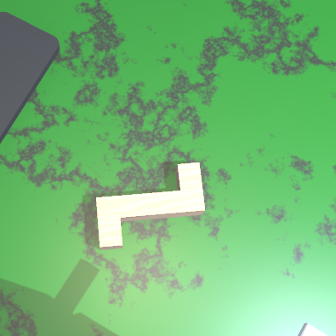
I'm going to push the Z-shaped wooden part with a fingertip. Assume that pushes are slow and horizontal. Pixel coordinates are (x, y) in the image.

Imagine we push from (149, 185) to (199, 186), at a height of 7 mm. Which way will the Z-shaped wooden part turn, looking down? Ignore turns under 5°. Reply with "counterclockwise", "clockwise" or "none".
clockwise
